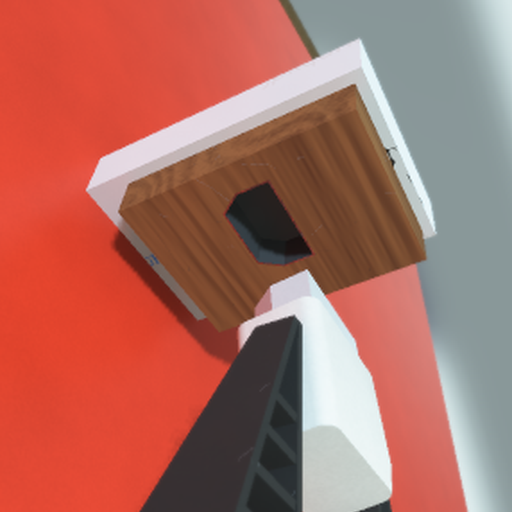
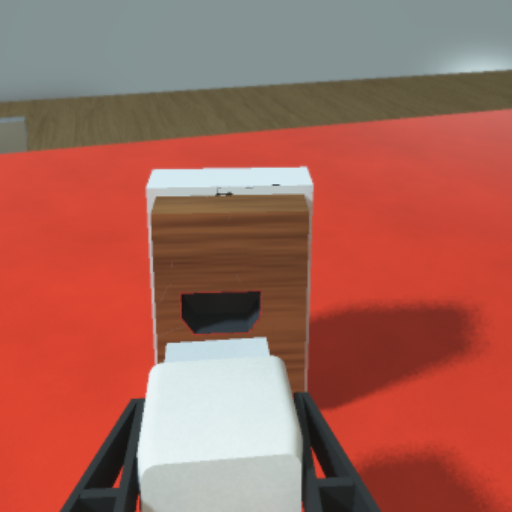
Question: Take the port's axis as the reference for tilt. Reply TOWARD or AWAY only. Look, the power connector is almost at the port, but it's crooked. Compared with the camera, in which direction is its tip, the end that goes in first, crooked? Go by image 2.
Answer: AWAY

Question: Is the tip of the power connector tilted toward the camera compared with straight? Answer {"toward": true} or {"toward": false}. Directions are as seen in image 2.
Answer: {"toward": false}

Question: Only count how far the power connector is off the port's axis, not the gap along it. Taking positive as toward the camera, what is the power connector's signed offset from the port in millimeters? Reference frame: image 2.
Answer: +12.0 mm

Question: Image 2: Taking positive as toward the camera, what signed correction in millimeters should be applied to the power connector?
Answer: -12.0 mm

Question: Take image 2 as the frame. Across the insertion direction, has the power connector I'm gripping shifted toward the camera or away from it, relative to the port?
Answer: It has shifted toward the camera.

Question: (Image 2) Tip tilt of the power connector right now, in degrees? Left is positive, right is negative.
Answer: +2.5°
